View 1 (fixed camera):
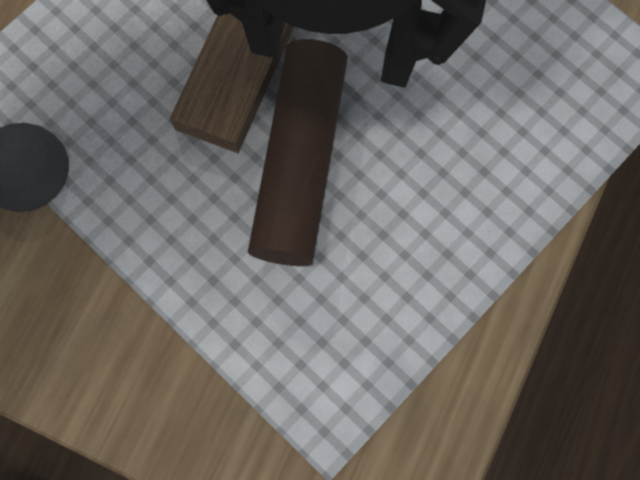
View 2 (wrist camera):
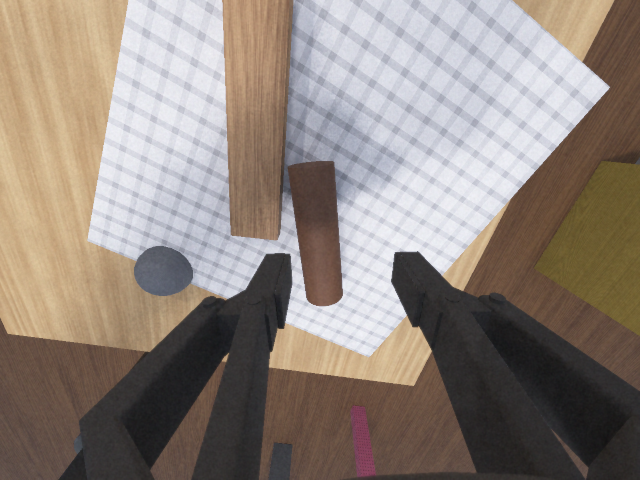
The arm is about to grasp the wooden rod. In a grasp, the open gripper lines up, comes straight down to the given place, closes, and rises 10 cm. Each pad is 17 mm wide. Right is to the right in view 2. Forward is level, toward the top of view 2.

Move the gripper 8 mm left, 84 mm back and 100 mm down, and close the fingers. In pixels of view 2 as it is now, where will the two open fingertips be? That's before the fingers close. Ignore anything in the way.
(298, 288) and (348, 288)

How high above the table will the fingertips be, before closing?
8 mm

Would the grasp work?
Yes.

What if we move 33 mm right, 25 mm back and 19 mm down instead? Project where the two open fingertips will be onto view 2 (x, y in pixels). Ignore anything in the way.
(349, 287) and (431, 286)

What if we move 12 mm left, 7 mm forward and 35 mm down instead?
(277, 230) and (358, 229)

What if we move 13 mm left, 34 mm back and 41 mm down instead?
(282, 280) and (353, 279)

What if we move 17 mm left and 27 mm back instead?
(263, 310) and (355, 309)
